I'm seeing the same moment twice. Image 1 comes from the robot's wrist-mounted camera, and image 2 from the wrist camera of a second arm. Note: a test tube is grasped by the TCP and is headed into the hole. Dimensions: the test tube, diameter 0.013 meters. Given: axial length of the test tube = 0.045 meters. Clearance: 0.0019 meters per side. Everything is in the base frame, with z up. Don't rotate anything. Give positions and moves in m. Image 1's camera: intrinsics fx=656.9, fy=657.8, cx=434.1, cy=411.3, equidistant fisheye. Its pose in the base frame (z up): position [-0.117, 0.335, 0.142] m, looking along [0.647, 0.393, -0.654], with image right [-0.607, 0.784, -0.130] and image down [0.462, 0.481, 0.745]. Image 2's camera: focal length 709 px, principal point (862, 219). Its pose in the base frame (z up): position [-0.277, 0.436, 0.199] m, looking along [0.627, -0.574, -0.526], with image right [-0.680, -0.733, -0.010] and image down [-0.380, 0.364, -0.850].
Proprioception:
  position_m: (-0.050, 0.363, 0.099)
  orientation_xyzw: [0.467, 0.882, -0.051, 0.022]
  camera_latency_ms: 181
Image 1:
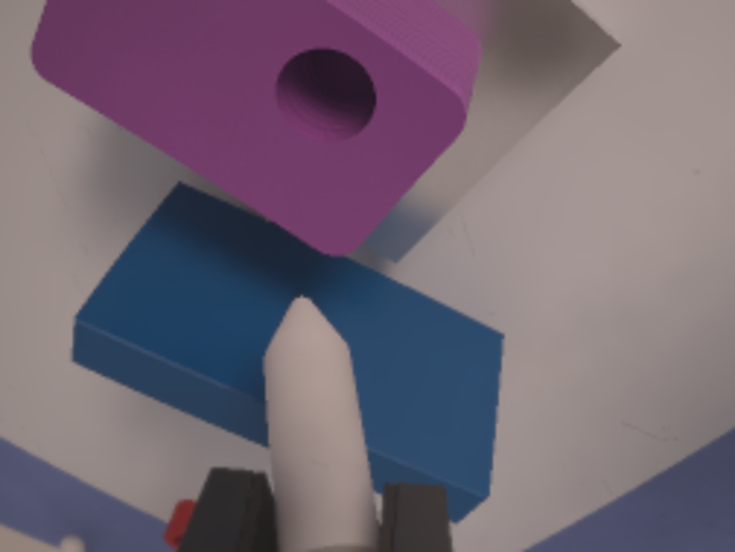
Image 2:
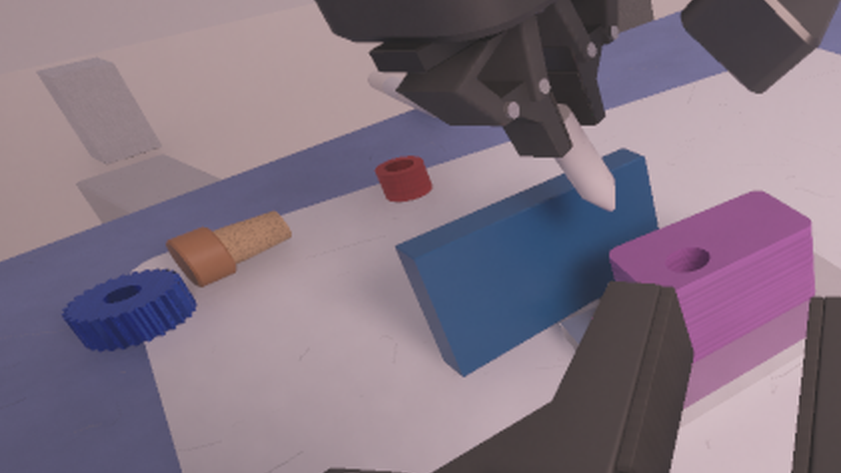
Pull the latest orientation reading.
[0.467, 0.882, -0.051, 0.022]
